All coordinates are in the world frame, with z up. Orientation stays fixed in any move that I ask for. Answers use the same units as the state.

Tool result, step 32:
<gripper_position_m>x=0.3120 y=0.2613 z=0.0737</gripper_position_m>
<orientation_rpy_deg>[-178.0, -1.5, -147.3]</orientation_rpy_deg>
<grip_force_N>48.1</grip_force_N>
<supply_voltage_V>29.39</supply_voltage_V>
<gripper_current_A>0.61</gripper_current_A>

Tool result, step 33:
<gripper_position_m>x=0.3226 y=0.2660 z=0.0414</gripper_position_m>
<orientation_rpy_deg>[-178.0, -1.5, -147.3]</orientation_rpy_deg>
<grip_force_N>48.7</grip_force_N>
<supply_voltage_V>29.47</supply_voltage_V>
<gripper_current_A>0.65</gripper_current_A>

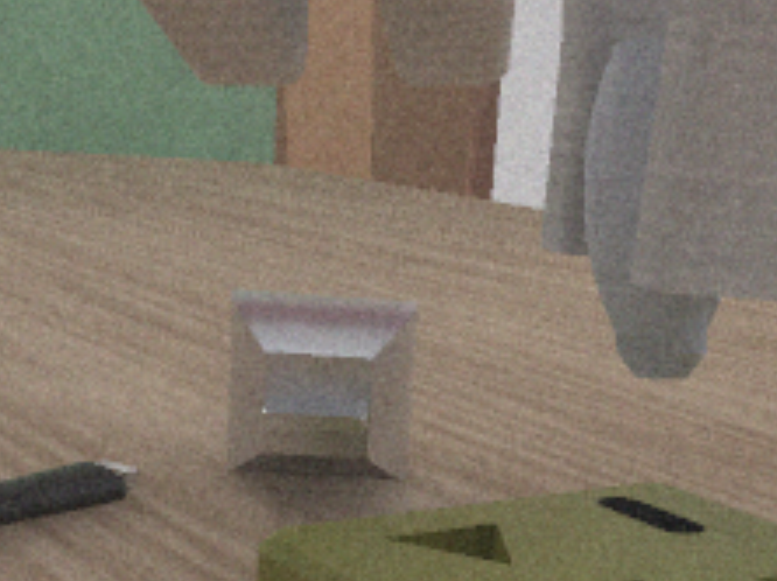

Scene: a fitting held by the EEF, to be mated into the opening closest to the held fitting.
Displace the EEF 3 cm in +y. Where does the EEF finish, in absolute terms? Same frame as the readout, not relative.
x=0.3226 y=0.2960 z=0.0414
